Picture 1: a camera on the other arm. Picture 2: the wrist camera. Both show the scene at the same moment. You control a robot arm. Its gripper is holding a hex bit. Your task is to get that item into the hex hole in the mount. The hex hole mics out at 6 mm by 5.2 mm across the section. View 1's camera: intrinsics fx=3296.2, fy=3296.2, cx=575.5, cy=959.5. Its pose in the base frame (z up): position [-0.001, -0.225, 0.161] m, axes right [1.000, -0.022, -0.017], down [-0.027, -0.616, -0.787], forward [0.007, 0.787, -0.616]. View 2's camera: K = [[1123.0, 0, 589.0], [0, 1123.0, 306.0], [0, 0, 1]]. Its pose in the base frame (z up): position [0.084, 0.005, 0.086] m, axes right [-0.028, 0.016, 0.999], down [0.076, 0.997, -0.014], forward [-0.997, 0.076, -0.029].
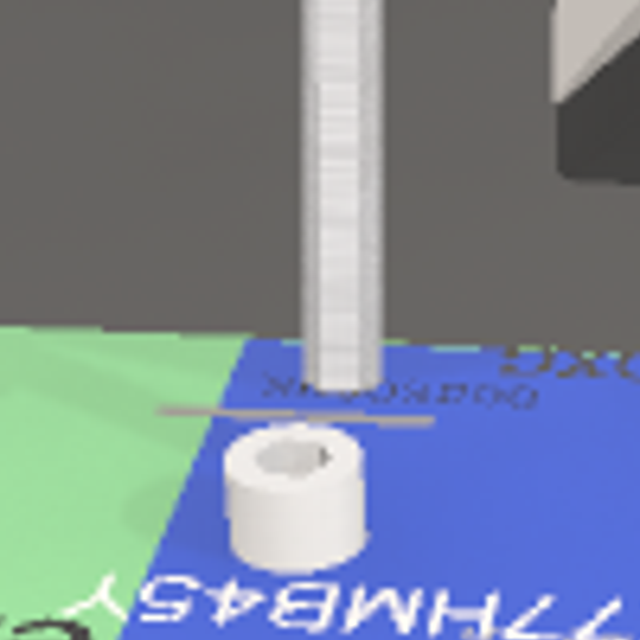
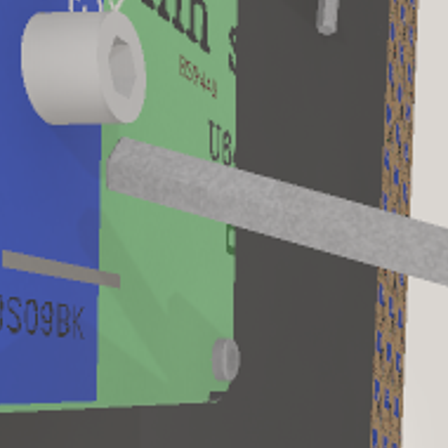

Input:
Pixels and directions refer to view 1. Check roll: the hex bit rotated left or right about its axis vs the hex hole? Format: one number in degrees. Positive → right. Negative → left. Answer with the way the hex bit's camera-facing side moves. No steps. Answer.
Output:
4

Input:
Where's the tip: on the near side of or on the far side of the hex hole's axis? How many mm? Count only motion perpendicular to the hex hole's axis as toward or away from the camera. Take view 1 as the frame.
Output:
Far side, 8.8 mm

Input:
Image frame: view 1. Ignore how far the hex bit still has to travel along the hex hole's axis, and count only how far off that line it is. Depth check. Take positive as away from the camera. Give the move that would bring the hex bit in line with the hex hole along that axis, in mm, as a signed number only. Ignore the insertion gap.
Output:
-8.8

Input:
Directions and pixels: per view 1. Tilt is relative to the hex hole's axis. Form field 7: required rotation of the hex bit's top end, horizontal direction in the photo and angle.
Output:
Left, 4°

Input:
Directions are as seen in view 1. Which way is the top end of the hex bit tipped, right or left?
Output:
It's tipped right.

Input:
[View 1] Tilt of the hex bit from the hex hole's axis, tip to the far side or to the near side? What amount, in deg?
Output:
Near side, 16°

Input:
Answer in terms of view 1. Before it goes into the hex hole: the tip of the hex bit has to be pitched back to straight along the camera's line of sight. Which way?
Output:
Away from the lens
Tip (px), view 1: (342, 388)
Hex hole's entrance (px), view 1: (292, 457)
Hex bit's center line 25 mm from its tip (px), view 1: (341, 47)
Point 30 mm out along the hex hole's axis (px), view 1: (261, 69)
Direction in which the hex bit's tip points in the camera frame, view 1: [-0.02, 0.93, 0.37]
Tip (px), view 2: (119, 164)
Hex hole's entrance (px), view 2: (122, 67)
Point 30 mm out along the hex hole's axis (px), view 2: (444, 61)
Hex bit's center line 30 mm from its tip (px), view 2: (436, 254)
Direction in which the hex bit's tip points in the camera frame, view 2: [-0.96, -0.27, 0.05]
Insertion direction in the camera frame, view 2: [-1.00, 0.01, 0.03]
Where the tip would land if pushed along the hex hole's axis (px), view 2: (110, 164)
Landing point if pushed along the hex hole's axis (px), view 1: (343, 397)
